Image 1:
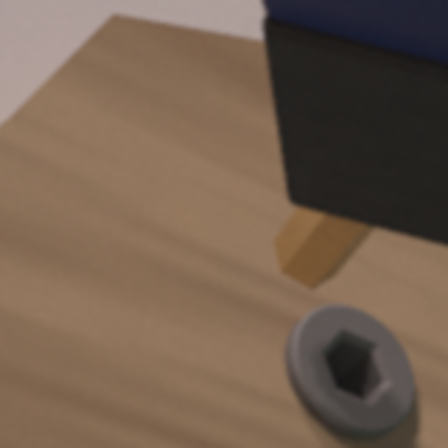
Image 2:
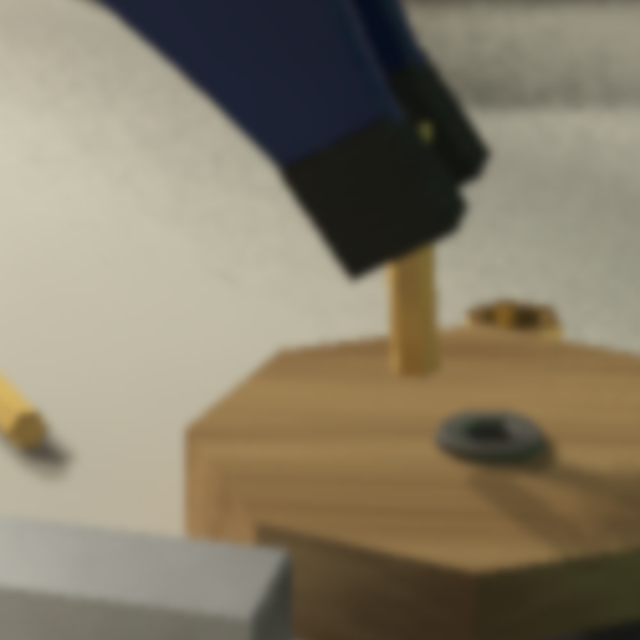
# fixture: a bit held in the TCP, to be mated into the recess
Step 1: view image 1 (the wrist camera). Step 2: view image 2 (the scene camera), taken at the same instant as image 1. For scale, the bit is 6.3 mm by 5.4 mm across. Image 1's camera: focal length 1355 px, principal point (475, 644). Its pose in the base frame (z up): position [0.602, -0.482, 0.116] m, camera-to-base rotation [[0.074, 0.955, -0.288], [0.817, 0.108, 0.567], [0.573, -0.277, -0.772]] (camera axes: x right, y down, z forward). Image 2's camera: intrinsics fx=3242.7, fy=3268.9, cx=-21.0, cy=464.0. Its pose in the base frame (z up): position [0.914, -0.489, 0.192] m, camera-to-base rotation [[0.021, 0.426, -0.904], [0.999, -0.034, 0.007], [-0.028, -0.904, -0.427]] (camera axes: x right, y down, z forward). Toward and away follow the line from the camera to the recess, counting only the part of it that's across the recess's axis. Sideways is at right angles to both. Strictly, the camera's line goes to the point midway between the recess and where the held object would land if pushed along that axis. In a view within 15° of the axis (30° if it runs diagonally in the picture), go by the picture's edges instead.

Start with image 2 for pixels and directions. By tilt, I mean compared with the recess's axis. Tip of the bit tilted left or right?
Right

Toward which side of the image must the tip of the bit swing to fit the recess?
Left

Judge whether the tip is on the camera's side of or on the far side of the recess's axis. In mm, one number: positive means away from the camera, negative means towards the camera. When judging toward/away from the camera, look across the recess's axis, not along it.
4

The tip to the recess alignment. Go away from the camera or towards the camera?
towards

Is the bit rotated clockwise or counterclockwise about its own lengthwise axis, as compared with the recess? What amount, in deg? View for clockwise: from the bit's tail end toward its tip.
clockwise, 11°

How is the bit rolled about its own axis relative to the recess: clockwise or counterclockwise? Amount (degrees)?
clockwise, 11°
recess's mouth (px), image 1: (357, 367)
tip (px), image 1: (302, 260)
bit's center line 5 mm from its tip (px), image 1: (326, 230)
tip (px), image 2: (415, 370)
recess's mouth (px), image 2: (490, 429)
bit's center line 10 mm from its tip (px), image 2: (412, 297)
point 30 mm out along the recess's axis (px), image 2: (499, 208)
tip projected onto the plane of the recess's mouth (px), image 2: (414, 414)
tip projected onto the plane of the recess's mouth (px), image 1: (270, 294)

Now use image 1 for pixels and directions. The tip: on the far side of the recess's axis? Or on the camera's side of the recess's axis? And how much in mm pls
camera's side, 2 mm

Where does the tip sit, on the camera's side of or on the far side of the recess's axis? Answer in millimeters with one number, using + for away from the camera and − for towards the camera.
-2

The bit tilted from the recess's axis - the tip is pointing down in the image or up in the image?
down
